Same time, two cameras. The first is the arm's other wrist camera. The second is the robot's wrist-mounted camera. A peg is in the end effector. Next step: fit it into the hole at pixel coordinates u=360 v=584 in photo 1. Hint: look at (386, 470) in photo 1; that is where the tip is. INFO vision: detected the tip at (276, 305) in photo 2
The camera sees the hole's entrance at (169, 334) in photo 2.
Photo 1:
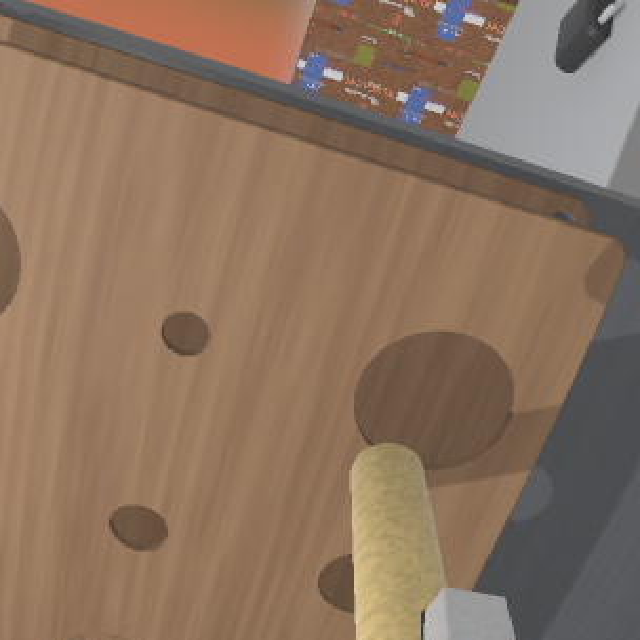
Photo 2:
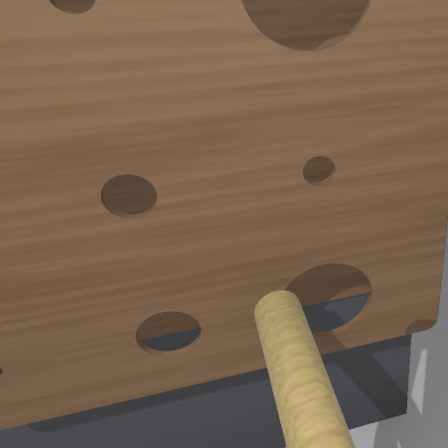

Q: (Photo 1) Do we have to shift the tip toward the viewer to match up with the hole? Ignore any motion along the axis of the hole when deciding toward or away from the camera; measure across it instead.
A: No

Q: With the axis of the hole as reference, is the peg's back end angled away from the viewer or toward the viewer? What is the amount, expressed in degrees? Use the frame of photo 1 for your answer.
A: 5° toward

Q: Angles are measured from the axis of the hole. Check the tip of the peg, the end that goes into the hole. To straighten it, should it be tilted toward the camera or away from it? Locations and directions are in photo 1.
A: Toward the camera

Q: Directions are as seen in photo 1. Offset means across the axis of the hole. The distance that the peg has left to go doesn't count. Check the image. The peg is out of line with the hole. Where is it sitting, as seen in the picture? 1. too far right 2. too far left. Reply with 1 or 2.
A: 1

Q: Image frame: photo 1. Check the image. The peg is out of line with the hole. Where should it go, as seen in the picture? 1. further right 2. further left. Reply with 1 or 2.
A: 2
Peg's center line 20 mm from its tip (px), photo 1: (393, 530)
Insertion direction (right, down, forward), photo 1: [-0.11, -0.24, 0.96]
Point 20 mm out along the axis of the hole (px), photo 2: (163, 396)
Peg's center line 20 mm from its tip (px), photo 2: (292, 357)
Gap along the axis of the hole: 1.8 mm
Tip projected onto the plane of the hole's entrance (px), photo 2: (275, 301)
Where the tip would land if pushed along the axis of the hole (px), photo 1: (386, 465)

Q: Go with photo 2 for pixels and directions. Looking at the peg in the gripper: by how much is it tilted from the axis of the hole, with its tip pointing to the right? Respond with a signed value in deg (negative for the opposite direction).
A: -5

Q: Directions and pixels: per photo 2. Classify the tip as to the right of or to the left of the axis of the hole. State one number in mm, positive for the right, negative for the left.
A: +29.1

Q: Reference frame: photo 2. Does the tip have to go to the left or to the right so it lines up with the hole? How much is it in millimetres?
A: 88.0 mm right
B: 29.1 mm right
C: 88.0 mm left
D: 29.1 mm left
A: D
